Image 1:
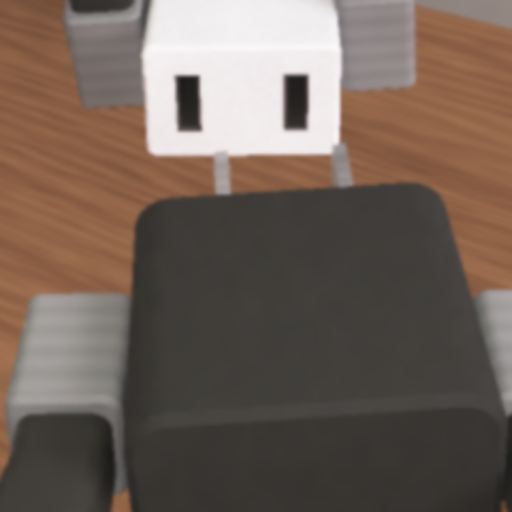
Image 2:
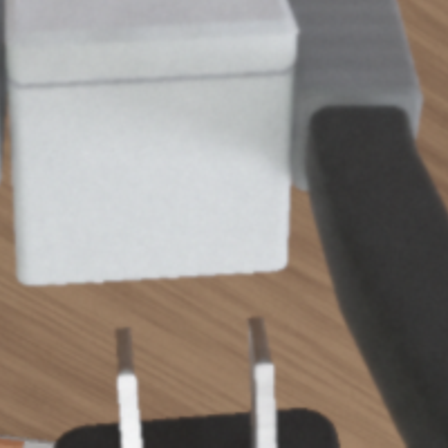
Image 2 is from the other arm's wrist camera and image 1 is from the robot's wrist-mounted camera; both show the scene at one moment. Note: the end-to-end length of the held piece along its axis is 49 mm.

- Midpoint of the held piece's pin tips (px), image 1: [280, 169]
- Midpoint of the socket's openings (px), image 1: [242, 103]
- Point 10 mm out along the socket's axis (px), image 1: [240, 148]
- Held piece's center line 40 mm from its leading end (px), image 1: [310, 427]
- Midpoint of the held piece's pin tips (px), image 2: [192, 343]
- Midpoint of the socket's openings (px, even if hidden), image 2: [145, 224]
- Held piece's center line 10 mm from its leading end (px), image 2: [196, 424]
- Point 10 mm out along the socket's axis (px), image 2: [145, 312]
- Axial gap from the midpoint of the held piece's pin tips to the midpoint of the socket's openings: 14.1 mm
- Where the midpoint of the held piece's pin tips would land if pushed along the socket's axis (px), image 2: [193, 219]
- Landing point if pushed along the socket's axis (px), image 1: [279, 104]
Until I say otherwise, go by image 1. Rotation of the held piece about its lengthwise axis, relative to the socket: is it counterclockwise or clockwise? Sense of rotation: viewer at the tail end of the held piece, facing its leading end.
Counterclockwise
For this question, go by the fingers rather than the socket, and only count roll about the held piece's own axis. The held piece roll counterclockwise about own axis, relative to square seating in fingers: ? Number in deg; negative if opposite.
2
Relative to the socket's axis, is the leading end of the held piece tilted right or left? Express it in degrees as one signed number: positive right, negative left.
-3
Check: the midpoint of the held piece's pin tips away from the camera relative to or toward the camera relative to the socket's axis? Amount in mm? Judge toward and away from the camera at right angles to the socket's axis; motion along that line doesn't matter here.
Away, 0.2 mm
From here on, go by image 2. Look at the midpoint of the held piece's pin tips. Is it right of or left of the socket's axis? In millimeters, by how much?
Right, 4.3 mm
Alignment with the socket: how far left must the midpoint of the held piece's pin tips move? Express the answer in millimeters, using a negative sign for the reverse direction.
4.3
